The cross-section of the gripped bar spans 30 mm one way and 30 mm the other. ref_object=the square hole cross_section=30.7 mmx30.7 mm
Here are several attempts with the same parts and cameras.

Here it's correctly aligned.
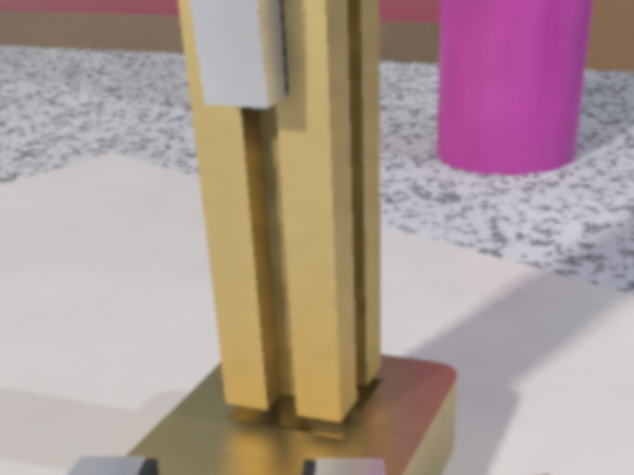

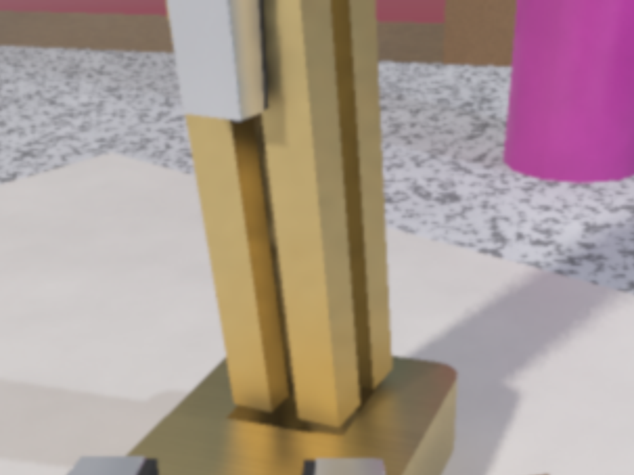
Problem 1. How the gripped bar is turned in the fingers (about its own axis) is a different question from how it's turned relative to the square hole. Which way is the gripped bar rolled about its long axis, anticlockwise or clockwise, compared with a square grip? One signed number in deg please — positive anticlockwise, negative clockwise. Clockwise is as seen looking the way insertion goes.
0
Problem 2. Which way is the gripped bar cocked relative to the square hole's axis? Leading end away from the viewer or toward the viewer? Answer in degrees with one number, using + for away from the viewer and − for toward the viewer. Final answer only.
2
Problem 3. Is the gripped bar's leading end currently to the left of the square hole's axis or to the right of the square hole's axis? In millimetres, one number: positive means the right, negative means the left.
2.2
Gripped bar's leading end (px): [314, 385]

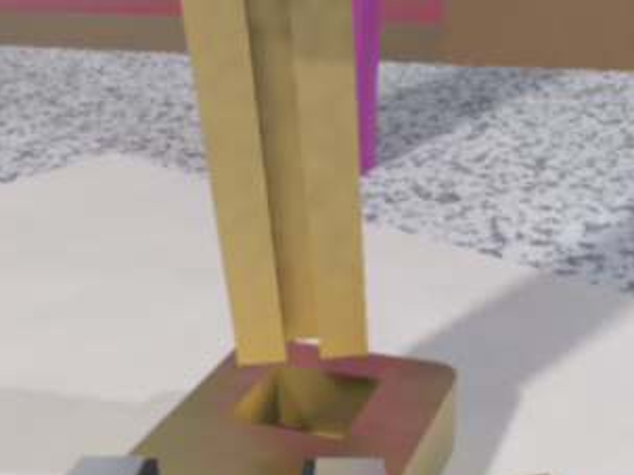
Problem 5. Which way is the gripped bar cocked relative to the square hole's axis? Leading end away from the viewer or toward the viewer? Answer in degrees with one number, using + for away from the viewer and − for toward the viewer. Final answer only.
6
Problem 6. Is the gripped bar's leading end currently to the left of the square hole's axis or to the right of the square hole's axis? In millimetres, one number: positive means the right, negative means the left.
-0.1
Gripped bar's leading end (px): [301, 325]

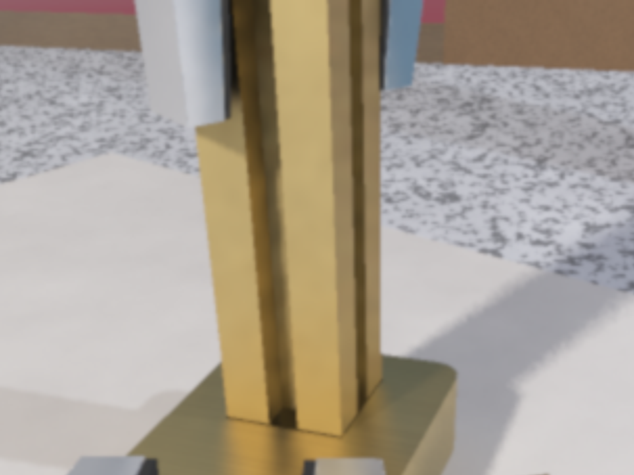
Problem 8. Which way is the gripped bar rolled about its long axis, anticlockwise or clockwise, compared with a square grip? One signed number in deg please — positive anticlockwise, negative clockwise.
28
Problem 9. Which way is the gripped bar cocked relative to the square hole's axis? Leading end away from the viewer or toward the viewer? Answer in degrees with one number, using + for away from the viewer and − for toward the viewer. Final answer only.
0
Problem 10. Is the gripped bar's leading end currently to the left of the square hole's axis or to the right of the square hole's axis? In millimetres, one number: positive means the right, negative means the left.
0.0
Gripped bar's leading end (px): [306, 397]

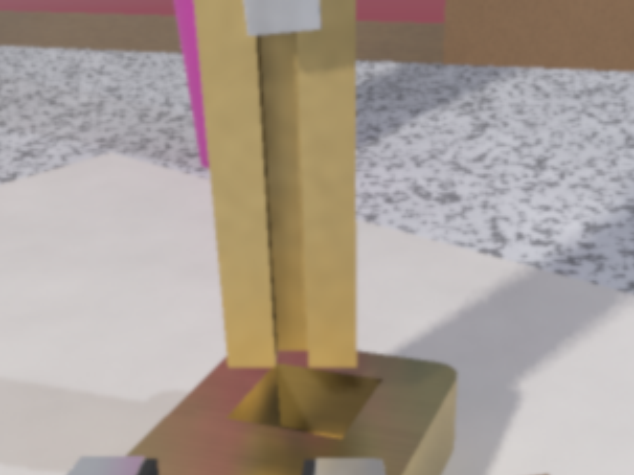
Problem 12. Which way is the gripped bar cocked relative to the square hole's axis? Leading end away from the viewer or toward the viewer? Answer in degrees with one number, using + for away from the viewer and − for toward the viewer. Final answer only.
0
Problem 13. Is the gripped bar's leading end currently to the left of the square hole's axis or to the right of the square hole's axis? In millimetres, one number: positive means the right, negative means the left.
-1.9
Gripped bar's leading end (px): [295, 338]

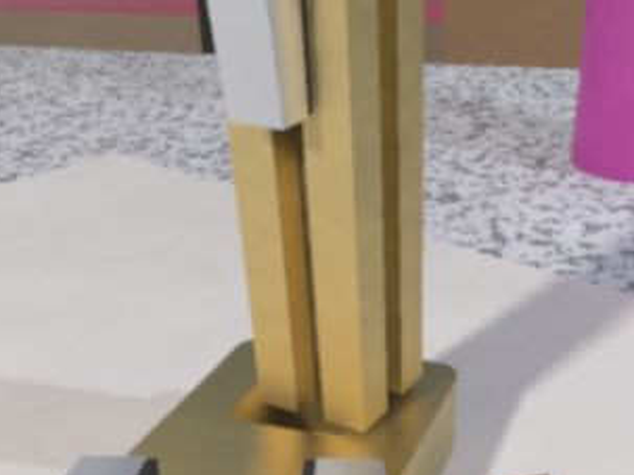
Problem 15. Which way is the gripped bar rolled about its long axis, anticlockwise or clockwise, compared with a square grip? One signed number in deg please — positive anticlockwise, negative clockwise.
1
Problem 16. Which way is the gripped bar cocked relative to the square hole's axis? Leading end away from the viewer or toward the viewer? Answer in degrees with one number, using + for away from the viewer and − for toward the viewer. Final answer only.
3
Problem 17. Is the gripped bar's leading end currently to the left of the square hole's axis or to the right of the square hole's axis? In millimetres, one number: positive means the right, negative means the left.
9.4
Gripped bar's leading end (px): [343, 387]

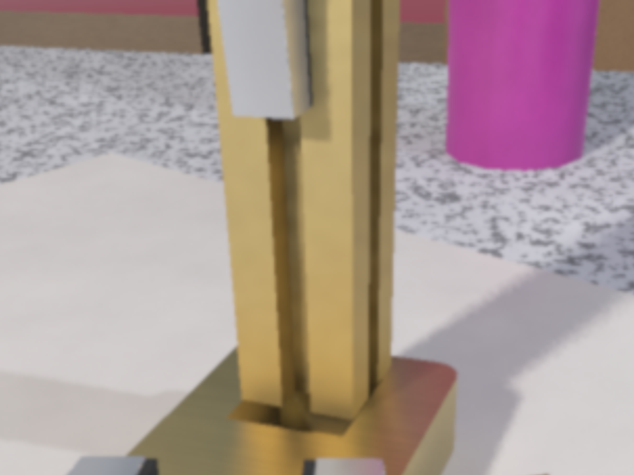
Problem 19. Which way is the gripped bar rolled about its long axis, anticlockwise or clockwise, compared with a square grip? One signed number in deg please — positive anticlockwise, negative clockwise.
0
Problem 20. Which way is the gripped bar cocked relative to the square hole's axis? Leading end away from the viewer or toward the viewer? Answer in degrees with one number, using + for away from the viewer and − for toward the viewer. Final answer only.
1
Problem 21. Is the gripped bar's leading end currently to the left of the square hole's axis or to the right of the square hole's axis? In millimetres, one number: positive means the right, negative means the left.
3.3
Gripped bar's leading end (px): [318, 381]

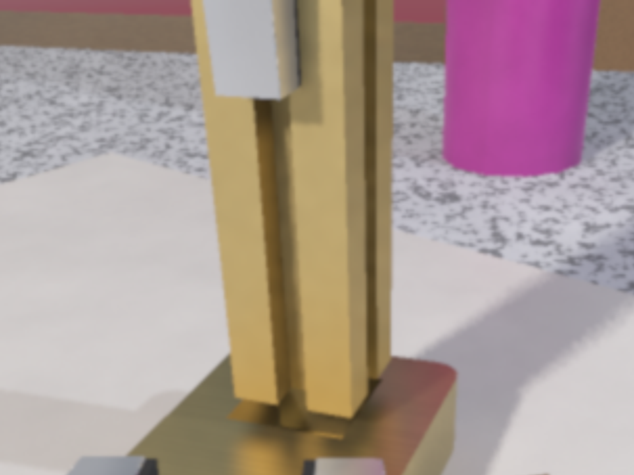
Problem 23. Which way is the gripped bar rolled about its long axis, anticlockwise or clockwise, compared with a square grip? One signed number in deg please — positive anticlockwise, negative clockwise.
0
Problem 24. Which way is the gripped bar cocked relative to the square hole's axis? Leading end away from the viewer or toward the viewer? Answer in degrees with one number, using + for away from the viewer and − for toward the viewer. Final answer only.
1
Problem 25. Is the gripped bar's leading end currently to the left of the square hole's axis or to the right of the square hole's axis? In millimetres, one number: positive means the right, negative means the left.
2.5
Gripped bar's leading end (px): [315, 377]
